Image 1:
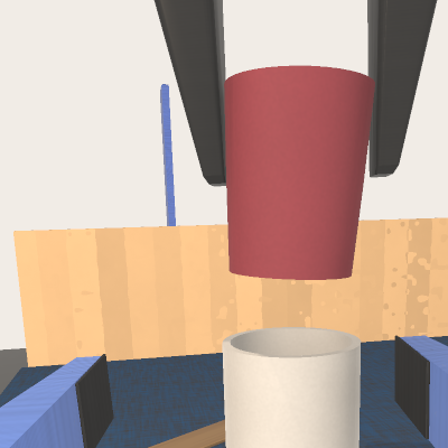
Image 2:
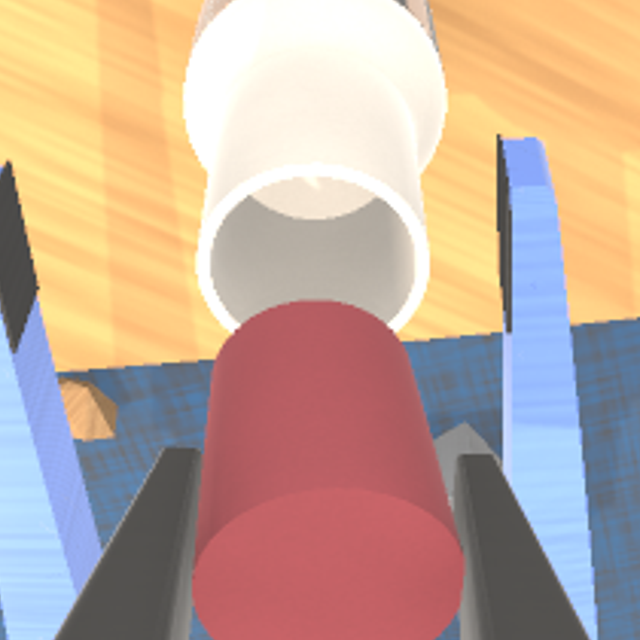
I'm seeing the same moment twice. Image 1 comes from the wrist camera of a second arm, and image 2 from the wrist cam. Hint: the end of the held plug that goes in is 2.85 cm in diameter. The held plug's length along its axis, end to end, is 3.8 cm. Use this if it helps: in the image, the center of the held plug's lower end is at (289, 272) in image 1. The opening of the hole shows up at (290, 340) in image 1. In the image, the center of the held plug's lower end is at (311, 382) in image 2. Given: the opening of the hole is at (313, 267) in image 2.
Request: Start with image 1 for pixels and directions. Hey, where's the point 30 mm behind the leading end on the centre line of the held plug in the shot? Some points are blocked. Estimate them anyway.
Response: (296, 126)
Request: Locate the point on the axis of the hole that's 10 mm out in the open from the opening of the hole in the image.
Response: (290, 298)
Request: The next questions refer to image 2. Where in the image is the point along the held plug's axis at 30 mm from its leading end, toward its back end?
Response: (325, 541)
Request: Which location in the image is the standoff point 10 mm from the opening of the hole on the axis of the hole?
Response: (312, 307)
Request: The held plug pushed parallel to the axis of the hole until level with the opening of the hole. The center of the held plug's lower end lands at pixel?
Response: (312, 311)
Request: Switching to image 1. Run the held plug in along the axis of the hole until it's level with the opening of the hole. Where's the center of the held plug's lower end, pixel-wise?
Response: (290, 347)
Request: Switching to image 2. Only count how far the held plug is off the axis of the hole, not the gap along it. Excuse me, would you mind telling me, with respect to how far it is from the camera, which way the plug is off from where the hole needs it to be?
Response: Too far from the camera
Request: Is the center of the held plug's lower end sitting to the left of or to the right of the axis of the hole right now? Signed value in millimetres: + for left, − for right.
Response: 0.0
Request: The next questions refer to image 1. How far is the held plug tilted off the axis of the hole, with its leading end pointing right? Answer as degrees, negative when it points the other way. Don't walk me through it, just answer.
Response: -3
